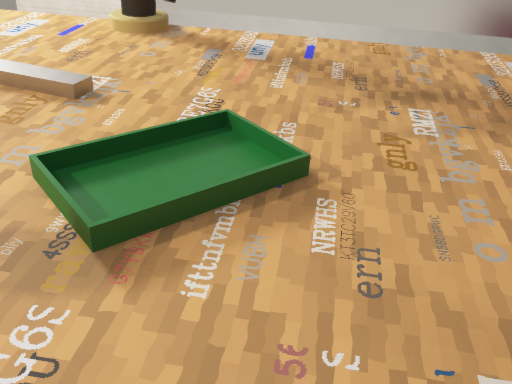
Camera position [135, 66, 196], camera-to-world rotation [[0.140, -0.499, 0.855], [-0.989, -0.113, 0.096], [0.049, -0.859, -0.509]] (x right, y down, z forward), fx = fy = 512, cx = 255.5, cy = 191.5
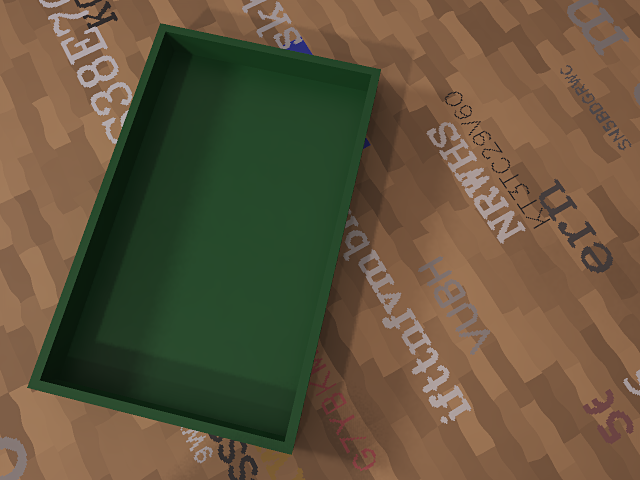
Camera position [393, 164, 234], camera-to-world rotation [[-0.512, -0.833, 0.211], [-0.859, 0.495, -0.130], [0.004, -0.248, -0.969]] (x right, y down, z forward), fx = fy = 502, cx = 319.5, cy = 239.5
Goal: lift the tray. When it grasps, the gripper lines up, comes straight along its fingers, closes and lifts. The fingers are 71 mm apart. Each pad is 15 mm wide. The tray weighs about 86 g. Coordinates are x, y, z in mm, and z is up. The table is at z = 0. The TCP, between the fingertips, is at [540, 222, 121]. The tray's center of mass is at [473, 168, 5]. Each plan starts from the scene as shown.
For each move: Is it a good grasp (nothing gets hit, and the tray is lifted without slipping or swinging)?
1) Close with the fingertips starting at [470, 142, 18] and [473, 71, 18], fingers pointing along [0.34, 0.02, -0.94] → No.
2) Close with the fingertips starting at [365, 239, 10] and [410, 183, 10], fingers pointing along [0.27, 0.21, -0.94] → Yes.
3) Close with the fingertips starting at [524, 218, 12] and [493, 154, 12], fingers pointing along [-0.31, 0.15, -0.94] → Yes.
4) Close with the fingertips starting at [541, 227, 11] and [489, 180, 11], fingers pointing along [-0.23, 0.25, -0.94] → Yes.
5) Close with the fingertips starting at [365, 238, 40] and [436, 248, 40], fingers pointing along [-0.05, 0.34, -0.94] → No.
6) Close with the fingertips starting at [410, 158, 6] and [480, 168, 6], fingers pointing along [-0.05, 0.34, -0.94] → No.
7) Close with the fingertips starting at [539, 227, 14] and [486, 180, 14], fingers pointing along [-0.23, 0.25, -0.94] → Yes.
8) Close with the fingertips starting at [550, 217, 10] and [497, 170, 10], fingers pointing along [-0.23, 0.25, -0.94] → Yes.
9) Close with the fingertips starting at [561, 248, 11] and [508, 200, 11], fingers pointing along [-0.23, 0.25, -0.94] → Yes.
